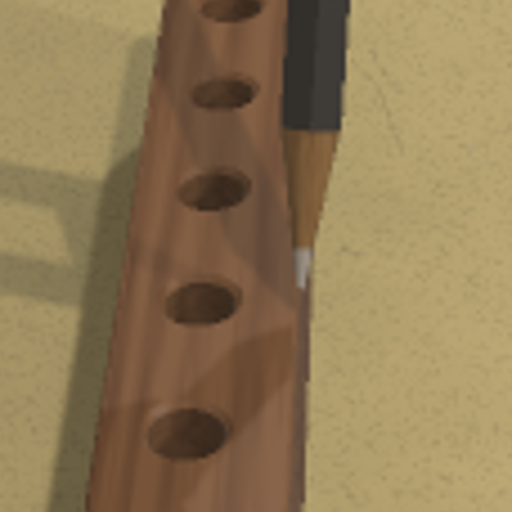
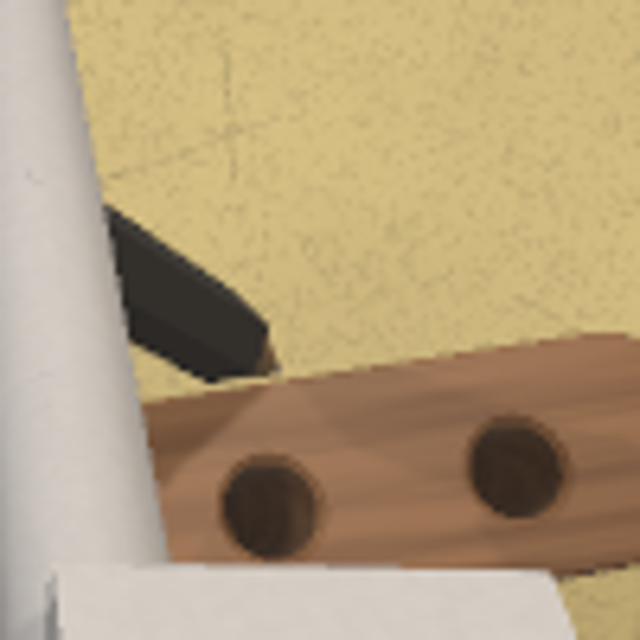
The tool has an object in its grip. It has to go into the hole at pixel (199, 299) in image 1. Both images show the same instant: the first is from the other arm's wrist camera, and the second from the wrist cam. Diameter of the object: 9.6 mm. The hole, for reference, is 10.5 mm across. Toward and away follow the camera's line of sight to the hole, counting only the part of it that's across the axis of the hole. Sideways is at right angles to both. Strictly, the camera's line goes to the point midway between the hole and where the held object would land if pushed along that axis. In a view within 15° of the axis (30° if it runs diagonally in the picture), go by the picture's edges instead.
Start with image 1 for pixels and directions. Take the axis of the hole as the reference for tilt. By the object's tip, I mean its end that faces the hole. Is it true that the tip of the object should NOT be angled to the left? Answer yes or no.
yes
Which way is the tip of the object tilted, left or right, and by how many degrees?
Left, 5 degrees
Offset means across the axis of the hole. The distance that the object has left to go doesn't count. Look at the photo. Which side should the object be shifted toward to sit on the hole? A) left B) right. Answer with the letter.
A
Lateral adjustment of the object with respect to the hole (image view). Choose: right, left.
Left
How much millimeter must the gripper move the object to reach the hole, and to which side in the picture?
14 mm to the left
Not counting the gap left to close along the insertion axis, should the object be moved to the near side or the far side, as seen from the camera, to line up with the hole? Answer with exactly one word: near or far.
far
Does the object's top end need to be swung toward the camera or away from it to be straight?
The top end needs to be swung toward the camera.
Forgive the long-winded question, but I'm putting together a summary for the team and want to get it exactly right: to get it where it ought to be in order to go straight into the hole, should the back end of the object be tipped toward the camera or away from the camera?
Toward
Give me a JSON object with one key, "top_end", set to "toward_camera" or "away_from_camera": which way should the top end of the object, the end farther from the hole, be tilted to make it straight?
{"top_end": "toward_camera"}
